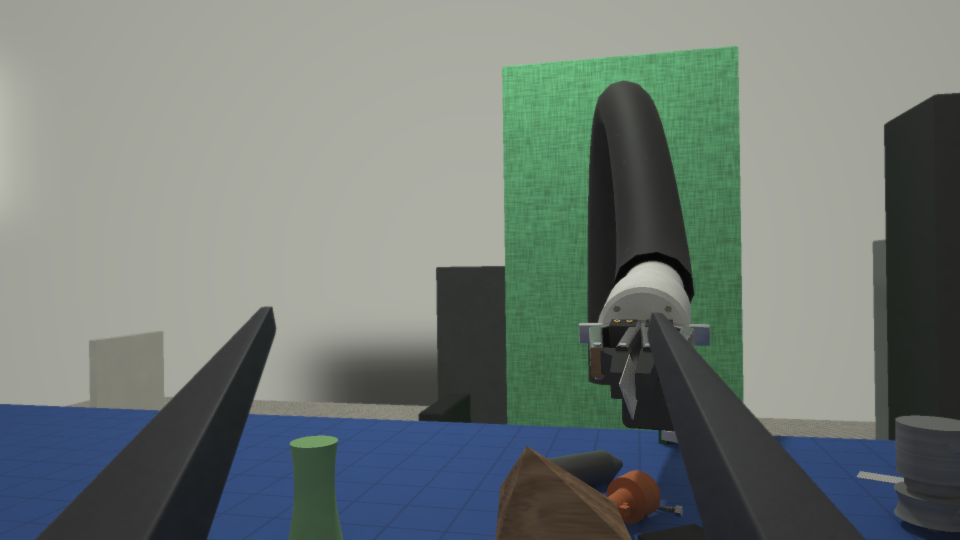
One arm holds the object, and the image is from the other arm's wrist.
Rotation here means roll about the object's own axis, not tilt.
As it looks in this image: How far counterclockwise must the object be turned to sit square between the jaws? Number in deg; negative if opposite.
-18

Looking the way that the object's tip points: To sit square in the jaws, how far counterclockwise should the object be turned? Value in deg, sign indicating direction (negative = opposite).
18

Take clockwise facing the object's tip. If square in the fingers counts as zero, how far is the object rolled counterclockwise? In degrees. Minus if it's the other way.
18
